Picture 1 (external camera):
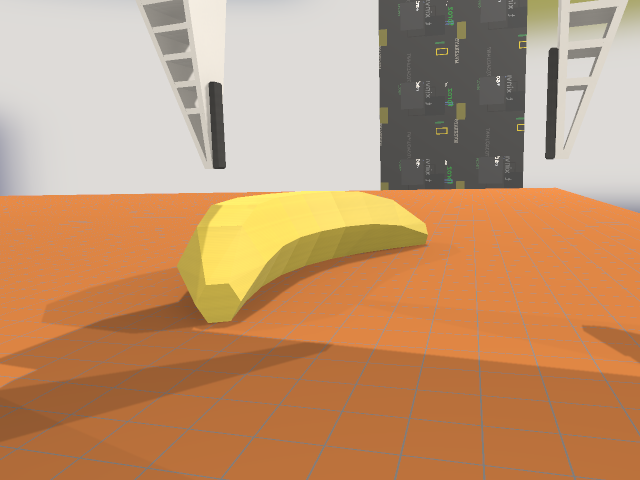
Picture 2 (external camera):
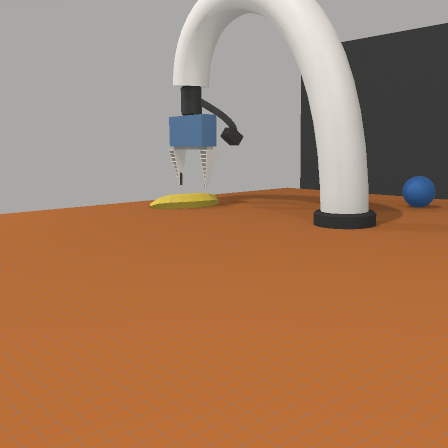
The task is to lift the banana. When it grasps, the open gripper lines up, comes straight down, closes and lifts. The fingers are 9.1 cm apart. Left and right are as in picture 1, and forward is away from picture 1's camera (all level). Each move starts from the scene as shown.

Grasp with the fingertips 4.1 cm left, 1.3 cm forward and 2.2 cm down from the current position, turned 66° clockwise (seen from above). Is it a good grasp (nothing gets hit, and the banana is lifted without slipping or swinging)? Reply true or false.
false

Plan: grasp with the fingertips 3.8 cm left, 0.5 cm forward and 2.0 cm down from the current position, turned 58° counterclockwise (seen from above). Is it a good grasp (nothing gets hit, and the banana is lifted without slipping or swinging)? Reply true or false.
false

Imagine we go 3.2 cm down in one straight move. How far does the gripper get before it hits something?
About 1.2 cm
